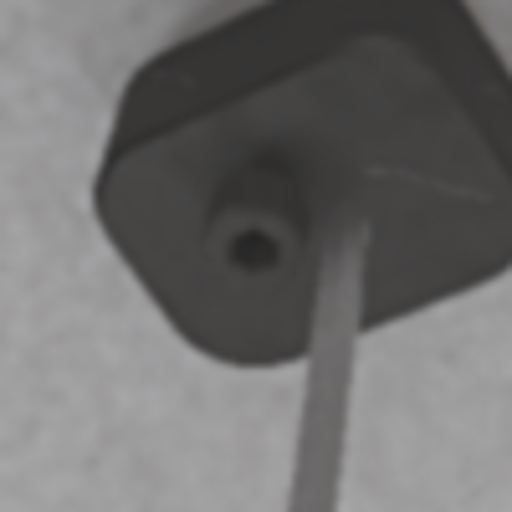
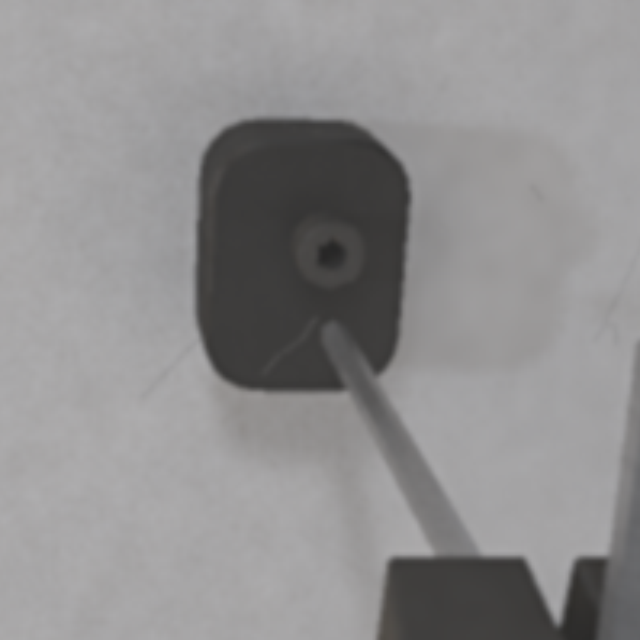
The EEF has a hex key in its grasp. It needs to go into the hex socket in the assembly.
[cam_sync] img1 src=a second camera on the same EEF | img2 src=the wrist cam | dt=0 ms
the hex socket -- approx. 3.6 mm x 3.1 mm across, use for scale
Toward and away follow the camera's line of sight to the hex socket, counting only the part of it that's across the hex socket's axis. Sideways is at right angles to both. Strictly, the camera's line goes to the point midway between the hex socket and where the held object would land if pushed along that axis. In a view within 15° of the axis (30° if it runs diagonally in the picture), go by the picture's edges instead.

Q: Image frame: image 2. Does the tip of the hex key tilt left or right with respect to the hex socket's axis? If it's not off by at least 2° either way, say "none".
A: none

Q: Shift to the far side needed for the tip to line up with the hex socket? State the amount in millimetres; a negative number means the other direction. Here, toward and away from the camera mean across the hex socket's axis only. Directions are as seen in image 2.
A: -7.0

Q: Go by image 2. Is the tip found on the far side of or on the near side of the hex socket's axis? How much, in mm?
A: far side, 7.0 mm

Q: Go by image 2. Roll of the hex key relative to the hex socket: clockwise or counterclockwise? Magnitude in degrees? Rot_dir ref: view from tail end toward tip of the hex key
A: Unclear from this view: probably between 14° clockwise and 14° counterclockwise. I'd look again from closer, or from another side.

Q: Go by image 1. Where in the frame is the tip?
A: (349, 217)

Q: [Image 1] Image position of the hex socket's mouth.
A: (252, 251)

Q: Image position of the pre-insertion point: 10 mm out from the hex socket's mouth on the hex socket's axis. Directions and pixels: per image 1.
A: (235, 344)

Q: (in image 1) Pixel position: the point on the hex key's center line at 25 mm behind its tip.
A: (317, 476)

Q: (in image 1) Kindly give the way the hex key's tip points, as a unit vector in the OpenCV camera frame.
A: [0.16, -0.41, 0.90]

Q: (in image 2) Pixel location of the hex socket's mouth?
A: (332, 256)

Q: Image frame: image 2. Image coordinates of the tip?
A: (333, 333)

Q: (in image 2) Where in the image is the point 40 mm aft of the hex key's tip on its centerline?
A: (430, 505)

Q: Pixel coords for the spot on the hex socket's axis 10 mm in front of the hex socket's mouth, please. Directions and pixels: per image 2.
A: (352, 285)

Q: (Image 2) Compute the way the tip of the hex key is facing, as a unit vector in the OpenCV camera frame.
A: [0.00, -0.29, 0.96]

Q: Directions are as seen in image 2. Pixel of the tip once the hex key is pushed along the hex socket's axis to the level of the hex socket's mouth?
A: (330, 328)

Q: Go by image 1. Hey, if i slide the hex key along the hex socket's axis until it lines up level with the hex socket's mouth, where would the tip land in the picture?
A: (351, 204)
